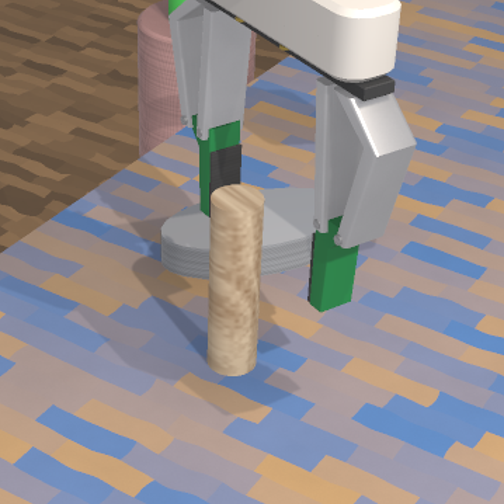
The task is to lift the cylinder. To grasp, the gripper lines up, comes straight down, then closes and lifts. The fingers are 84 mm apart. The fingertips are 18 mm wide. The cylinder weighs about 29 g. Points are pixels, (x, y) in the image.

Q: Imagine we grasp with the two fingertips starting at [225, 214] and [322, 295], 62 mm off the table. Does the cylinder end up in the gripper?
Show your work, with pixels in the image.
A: Way in: clear.
The fingers overlap it by 35 mm from their tips.
They only catch its edge, so the first finger pushes it aside.
Answer: No.
